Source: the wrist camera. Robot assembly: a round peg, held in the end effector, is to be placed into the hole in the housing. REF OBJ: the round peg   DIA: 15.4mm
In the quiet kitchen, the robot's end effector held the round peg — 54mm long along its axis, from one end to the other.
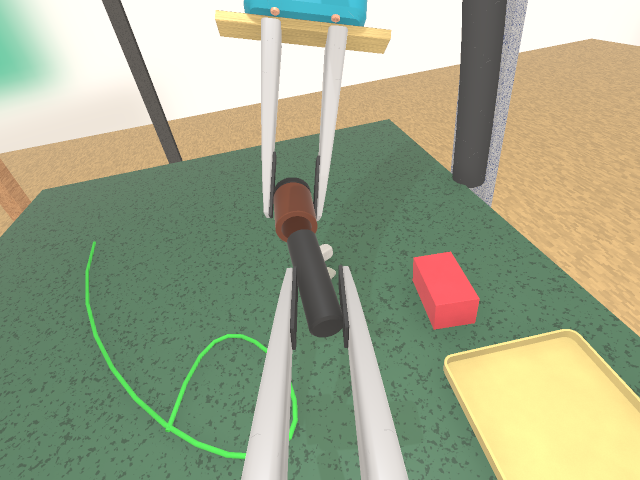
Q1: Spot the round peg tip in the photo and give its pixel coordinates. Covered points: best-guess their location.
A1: [301, 238]
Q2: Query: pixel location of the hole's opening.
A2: [296, 228]
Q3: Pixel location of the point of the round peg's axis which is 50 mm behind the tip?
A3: [325, 320]
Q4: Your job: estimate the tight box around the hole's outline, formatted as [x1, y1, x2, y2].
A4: [281, 216, 311, 240]
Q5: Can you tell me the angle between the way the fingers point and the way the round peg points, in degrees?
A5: 15 degrees
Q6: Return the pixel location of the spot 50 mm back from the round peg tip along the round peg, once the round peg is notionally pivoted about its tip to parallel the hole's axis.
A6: [312, 317]
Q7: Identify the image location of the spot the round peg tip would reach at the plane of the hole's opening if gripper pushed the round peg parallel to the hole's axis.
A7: [299, 228]
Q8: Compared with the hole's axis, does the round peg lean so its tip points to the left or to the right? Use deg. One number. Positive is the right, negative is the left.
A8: -6
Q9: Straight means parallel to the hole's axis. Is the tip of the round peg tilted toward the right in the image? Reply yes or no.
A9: no
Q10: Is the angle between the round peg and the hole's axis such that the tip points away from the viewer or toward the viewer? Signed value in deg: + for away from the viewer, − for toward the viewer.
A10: -5
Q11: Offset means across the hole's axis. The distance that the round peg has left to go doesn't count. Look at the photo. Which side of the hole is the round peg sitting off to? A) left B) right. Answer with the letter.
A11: B
